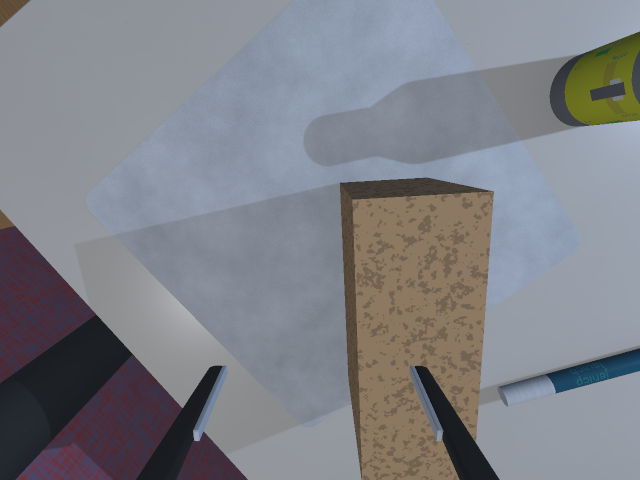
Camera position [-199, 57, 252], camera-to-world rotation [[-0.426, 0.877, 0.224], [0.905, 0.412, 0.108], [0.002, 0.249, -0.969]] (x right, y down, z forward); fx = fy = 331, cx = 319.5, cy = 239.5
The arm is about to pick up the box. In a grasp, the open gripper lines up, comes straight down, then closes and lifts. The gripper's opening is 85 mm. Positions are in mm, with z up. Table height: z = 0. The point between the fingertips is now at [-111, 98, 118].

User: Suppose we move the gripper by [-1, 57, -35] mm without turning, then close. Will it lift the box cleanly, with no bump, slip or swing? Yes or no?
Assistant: Yes
